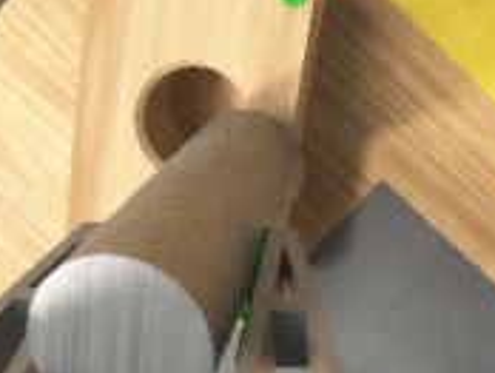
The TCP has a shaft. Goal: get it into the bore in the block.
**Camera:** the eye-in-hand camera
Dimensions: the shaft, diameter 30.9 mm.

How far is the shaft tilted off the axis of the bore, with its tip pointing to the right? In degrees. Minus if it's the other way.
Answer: 0
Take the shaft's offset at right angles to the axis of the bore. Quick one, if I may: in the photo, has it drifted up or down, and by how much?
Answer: Down, 10.0 mm
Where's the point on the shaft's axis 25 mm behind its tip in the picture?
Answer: (228, 191)
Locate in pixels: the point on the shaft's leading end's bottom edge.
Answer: (249, 220)
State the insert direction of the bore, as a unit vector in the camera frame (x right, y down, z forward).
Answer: [0.03, -0.29, 0.96]
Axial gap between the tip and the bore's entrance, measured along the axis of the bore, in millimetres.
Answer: 8.1 mm
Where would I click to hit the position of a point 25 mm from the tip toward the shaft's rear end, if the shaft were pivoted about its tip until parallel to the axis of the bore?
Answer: (228, 191)
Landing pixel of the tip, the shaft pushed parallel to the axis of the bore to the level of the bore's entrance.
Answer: (252, 158)
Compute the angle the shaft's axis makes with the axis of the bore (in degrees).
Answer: 0 degrees
